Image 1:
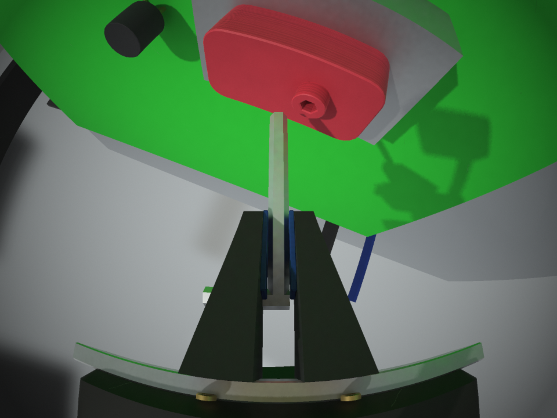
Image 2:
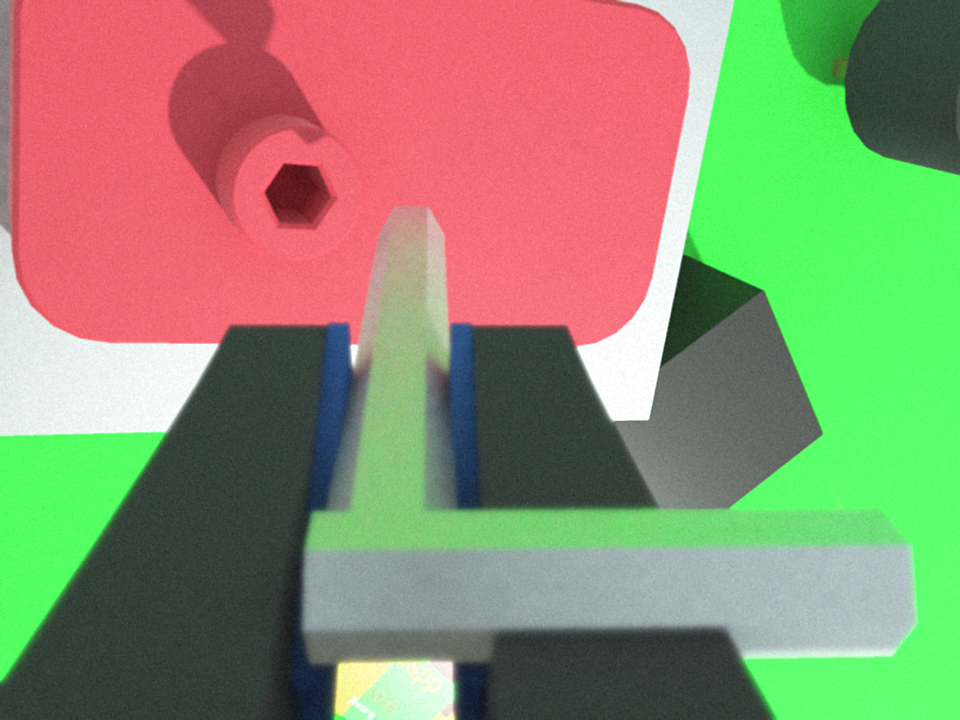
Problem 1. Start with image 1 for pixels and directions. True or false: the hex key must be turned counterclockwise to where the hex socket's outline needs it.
False
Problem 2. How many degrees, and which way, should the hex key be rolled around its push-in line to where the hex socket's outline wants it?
7.8° clockwise.
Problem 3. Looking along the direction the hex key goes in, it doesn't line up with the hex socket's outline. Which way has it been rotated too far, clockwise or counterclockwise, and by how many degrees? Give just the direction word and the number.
counterclockwise 7.8
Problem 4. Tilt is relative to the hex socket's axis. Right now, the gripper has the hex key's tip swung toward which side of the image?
Left
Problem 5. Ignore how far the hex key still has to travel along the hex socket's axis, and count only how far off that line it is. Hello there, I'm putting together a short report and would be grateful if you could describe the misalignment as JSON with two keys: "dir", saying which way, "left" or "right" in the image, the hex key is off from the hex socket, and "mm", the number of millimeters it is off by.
{"dir": "left", "mm": 10.6}
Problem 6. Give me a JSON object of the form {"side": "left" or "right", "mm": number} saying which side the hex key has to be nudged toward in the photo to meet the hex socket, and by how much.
{"side": "right", "mm": 10.6}
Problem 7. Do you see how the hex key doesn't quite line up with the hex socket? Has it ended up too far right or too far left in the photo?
It's ended up too far left.
